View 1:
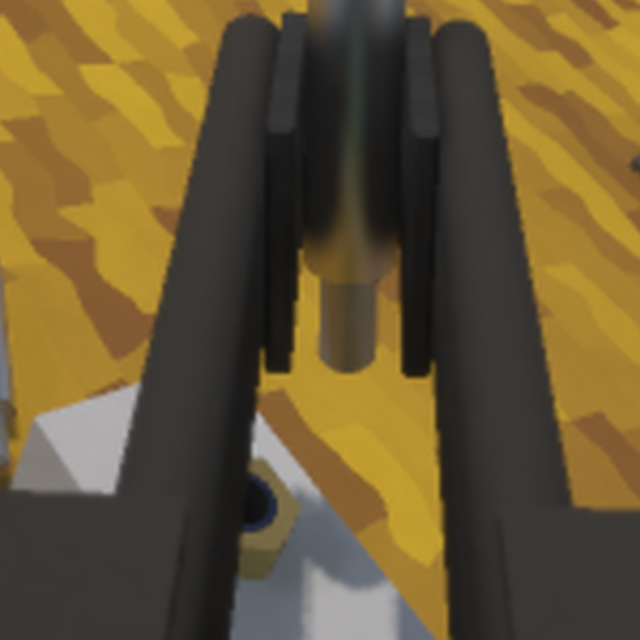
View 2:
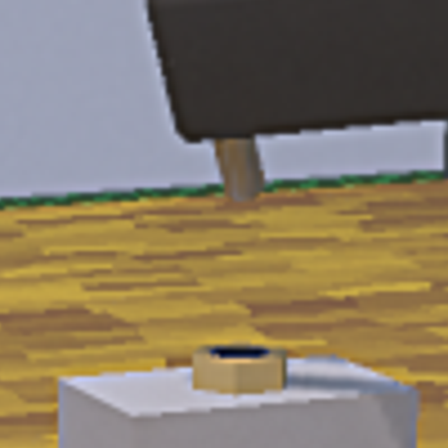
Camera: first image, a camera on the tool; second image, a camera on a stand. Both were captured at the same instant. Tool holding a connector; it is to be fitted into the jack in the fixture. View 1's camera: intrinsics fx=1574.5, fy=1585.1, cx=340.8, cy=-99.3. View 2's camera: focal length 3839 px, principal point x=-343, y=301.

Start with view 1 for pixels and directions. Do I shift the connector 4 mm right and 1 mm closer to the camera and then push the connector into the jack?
No. That move goes the wrong way. Tilt the connector's upper end 18.9° right and 3.8° closer to the camera, pivoting on its tip. Shift the connector 4 mm left and 1 mm closer to the camera. Then slide it straight in.
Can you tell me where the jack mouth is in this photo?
x=240, y=499
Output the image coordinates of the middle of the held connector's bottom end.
x=347, y=361
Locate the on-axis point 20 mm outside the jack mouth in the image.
x=302, y=351
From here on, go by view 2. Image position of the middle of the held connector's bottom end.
x=246, y=194
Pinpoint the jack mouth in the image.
x=239, y=352
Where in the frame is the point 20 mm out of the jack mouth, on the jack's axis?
x=240, y=200
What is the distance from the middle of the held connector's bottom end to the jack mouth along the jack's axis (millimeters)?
20 mm
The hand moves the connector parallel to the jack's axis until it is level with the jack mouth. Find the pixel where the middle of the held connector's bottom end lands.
x=245, y=345
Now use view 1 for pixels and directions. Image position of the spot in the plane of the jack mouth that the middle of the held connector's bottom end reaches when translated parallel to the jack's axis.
x=283, y=508
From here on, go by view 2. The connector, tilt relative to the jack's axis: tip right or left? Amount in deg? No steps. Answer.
Right, 12.3°
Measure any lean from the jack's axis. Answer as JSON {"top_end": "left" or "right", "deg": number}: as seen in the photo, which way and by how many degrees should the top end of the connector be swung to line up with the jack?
{"top_end": "right", "deg": 12.3}
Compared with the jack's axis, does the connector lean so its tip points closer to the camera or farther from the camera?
Farther
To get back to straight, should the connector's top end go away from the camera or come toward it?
Away
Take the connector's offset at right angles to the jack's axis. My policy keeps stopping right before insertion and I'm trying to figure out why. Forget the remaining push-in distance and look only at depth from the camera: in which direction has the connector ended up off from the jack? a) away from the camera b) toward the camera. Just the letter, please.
a
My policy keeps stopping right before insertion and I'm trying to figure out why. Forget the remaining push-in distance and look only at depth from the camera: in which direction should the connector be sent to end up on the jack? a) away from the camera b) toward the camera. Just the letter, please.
b
